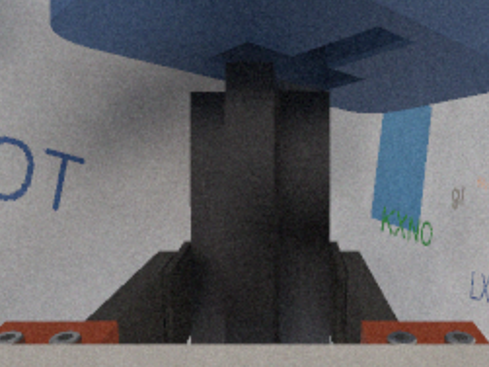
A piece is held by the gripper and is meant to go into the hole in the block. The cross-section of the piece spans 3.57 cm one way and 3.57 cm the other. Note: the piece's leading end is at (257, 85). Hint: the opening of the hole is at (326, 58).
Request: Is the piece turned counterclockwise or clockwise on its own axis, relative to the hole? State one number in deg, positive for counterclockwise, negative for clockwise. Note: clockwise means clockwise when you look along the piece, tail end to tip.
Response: 46

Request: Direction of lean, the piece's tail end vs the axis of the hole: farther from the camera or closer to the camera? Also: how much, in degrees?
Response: 0 degrees

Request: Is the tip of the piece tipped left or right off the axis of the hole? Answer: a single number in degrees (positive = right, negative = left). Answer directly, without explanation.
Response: 0

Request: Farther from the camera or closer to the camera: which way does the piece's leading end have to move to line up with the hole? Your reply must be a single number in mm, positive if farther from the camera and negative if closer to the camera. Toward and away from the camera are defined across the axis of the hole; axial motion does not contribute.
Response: -12.4

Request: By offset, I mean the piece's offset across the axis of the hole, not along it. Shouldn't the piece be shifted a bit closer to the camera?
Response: Yes
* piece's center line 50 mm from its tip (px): (257, 290)
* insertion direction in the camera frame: [0.00, -1.00, -0.01]
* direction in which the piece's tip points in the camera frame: [0.00, -1.00, -0.01]
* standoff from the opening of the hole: 2.5 mm
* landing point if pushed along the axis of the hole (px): (257, 75)
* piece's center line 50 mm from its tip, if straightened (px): (257, 290)
